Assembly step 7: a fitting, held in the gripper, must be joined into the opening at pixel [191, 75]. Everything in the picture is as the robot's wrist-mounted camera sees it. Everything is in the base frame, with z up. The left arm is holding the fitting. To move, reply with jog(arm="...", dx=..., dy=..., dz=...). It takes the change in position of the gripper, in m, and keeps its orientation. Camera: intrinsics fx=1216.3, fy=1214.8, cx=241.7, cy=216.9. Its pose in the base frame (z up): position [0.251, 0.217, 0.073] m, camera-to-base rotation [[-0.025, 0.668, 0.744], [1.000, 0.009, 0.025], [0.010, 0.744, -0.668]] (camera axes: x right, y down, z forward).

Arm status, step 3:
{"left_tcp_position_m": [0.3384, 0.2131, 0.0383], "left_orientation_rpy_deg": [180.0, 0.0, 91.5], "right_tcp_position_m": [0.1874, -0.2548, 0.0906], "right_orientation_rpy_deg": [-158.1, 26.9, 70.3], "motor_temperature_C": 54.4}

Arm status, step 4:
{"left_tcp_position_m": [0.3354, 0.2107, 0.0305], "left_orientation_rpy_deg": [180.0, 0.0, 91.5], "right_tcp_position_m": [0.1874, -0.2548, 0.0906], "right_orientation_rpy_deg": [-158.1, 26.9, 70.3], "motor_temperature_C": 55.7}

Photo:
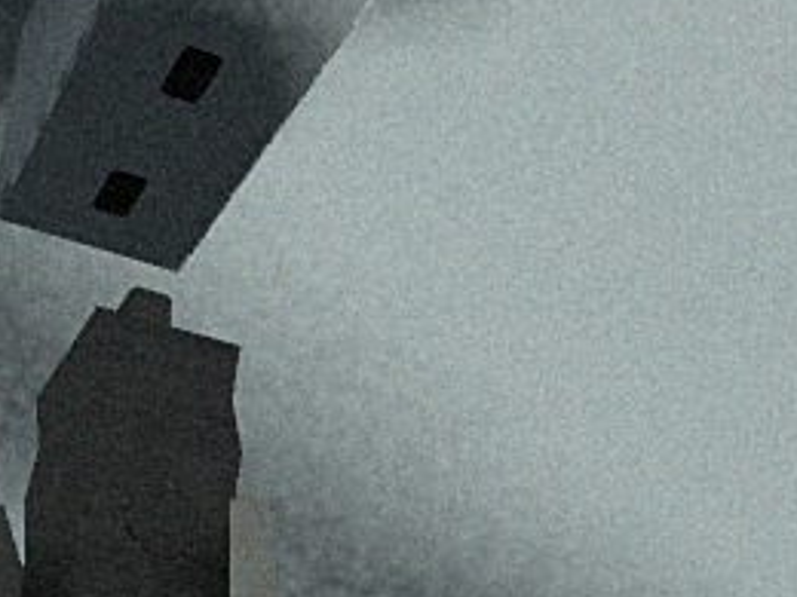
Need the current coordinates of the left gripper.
[0.3354, 0.2107, 0.0305]
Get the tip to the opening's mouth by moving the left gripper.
jog(arm="left", dx=-0.0087, dy=0.0043, dz=-0.0216)
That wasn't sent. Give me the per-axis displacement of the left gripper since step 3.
[-0.0030, -0.0024, -0.0078]
